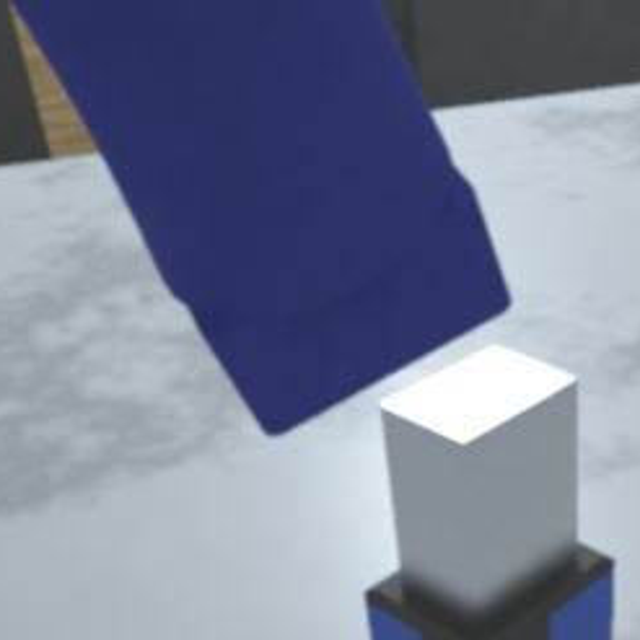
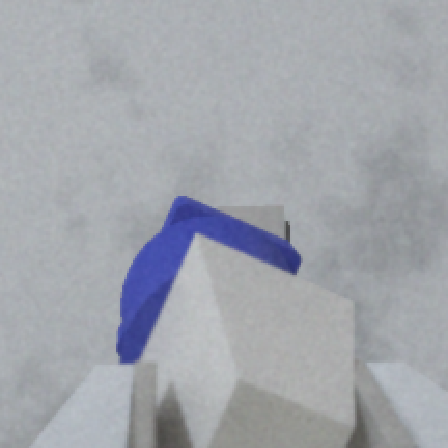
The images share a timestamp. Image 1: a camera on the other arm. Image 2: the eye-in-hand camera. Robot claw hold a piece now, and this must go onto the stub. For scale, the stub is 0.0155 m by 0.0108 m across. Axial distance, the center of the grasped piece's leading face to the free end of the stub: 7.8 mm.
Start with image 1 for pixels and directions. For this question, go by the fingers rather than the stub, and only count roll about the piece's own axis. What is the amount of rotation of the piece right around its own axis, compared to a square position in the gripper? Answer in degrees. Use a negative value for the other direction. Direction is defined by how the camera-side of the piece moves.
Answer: -24
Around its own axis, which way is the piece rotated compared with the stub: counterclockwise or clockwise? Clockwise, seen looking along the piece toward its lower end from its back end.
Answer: clockwise
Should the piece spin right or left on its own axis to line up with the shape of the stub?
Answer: right
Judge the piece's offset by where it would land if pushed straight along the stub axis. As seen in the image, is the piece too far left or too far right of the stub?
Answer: Too far left
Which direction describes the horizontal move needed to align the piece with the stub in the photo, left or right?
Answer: Right
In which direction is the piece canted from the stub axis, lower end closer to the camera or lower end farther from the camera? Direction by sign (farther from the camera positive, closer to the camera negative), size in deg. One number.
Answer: +16
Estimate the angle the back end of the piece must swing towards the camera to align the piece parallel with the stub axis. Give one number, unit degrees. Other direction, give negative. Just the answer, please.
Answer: -16
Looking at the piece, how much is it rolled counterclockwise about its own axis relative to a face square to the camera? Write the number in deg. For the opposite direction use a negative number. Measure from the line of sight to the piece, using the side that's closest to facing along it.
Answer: +5
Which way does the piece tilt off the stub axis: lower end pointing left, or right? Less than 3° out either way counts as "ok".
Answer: right
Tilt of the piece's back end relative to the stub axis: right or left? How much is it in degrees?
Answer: 15° left
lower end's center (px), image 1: (355,315)
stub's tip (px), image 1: (479,390)
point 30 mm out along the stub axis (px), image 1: (458,39)
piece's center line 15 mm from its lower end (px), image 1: (285,171)
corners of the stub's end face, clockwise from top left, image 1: (379,404), (494,346), (577,377), (463,442)
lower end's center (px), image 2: (203,291)
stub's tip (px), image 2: (251,254)
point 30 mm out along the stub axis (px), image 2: (264,206)
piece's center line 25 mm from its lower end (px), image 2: (214,325)
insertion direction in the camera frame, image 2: [0.00, 0.12, 0.99]
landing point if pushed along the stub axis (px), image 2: (202,300)
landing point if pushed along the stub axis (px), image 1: (365,395)
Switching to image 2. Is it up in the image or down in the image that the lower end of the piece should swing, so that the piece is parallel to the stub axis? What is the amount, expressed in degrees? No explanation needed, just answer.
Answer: 21° down
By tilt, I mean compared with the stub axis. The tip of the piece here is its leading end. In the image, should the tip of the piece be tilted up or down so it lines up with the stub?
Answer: down
